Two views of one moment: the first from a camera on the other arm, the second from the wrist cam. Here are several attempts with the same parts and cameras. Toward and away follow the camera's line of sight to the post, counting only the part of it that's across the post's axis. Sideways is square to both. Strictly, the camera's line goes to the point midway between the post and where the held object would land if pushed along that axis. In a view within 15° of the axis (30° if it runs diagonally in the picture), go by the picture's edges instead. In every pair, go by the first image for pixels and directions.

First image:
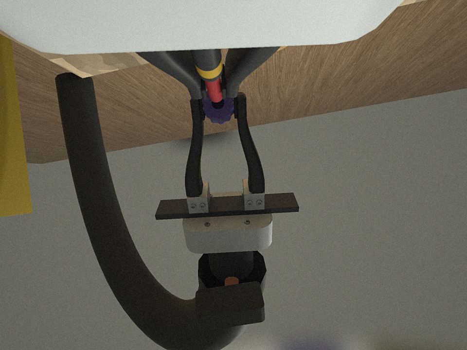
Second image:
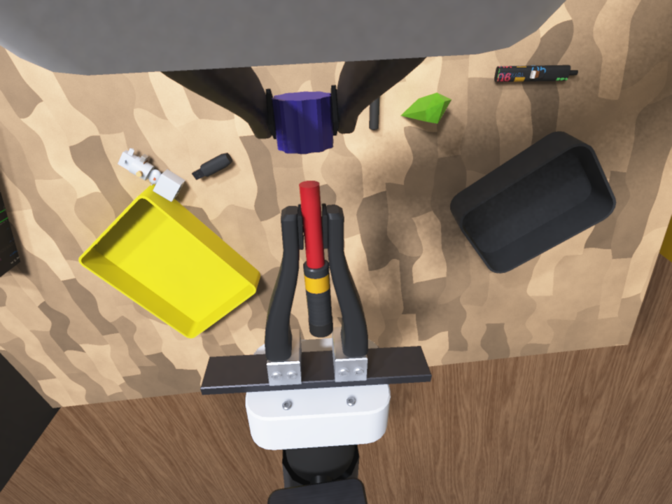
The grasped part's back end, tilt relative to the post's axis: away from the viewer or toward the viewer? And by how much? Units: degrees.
0°

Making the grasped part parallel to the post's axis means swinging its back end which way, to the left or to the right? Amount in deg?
0°

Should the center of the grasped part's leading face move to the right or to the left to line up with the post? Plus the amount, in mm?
0.0 mm

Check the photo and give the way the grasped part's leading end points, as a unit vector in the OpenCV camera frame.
[-0.01, 0.01, -1.00]

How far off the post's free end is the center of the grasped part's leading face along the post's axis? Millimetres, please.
15.8 mm

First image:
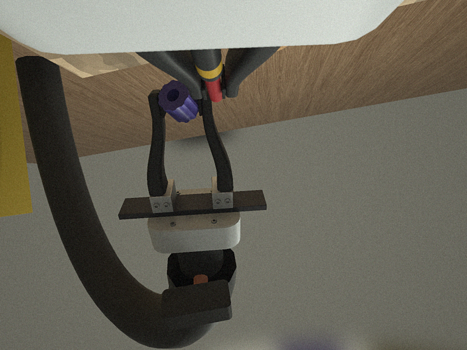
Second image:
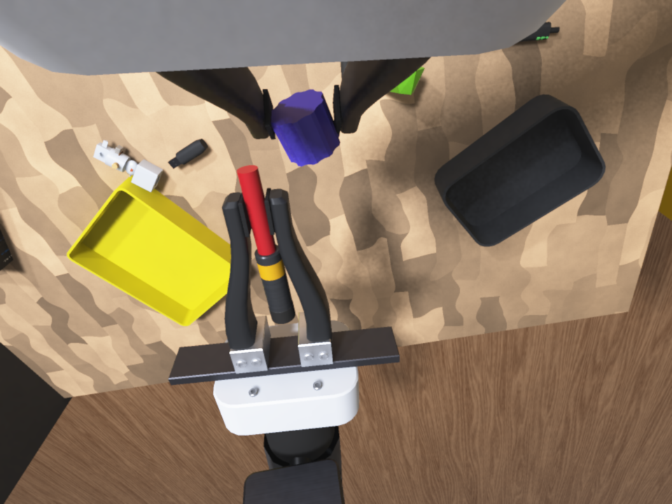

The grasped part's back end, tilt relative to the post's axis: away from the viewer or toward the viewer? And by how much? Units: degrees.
19° toward

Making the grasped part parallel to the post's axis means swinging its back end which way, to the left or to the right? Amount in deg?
9° left

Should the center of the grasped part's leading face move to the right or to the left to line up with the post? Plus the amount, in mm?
24.7 mm right

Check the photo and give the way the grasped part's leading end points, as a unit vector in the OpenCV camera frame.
[-0.29, -0.21, -0.93]

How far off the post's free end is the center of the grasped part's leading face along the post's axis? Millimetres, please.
4.1 mm

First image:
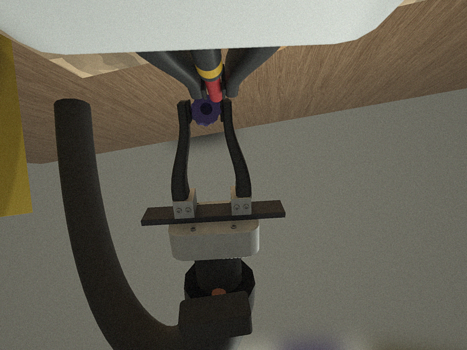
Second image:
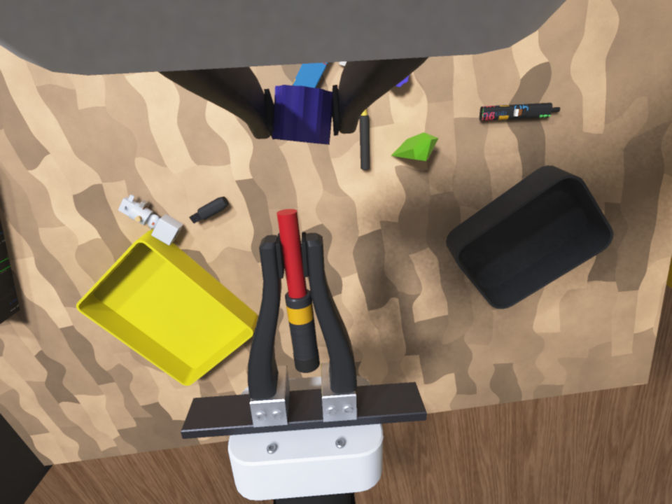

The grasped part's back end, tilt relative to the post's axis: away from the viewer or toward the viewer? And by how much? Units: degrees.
9° away

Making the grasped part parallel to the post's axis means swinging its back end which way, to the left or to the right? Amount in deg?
8° right

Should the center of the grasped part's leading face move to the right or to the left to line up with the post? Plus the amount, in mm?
9.2 mm right

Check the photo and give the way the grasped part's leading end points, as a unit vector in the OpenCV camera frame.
[0.18, 0.11, -0.98]

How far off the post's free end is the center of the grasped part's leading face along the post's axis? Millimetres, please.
27.8 mm
